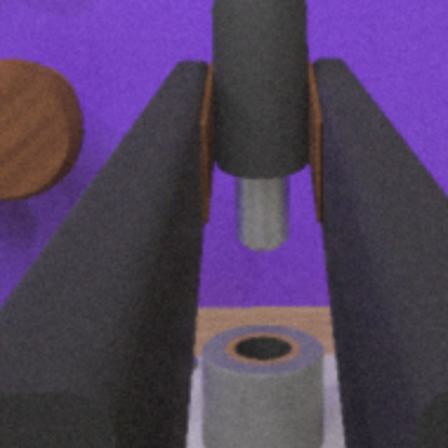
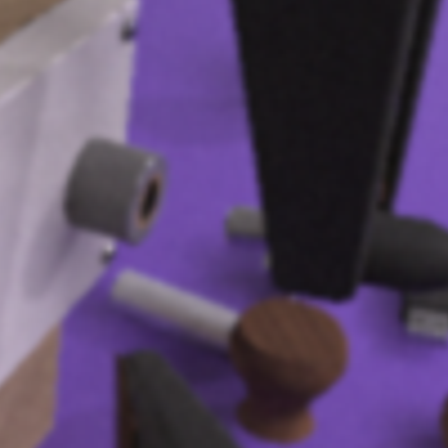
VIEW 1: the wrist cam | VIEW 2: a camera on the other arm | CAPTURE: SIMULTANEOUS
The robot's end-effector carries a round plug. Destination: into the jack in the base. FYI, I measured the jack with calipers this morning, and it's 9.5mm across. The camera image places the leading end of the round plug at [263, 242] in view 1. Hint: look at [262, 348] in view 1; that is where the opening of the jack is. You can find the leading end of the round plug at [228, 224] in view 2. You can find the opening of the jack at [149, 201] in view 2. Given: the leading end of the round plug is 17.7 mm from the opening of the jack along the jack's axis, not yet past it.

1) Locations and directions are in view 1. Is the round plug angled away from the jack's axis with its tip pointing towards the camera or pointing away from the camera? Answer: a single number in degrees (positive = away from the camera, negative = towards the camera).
8
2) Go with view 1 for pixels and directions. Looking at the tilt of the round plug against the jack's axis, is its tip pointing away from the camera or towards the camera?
away
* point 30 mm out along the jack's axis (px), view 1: [262, 167]
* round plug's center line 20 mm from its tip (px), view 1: [261, 125]
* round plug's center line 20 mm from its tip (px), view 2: [324, 240]
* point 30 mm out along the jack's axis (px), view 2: [285, 243]
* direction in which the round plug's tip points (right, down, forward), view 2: [-0.89, -0.17, 0.43]
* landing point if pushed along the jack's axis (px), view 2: [149, 200]
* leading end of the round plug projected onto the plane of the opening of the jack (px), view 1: [263, 348]
